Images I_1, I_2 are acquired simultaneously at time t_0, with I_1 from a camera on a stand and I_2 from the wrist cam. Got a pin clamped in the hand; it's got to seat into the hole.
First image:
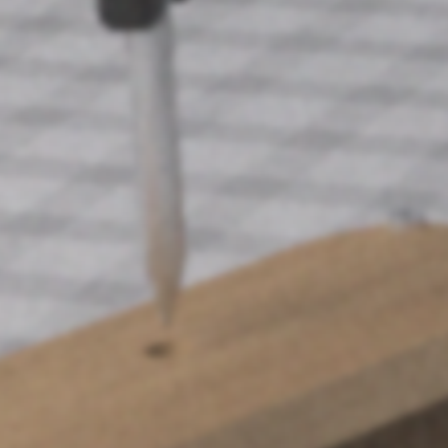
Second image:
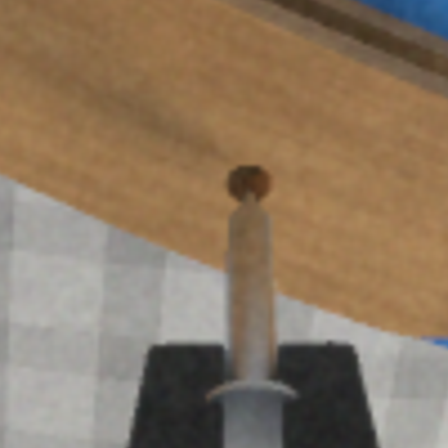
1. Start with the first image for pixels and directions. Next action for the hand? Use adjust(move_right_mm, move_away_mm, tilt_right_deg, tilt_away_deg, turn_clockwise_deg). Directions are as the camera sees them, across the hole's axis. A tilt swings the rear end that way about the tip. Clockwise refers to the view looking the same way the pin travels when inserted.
adjust(-0.2, 0.1, 0, 0, 0)
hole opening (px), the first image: (167, 350)
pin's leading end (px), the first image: (167, 326)
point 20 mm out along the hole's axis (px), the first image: (156, 160)
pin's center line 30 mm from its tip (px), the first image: (150, 39)
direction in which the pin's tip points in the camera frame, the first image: [0.04, 0.98, 0.21]
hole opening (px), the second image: (249, 184)
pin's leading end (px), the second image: (249, 193)
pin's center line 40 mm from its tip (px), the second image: (252, 412)
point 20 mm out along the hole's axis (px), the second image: (250, 277)
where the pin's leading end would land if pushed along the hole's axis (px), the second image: (249, 182)
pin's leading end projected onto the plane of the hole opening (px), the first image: (168, 350)
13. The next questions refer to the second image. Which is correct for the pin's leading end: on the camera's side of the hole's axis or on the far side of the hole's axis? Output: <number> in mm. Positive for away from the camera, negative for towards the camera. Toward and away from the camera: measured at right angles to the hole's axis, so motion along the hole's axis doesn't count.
0
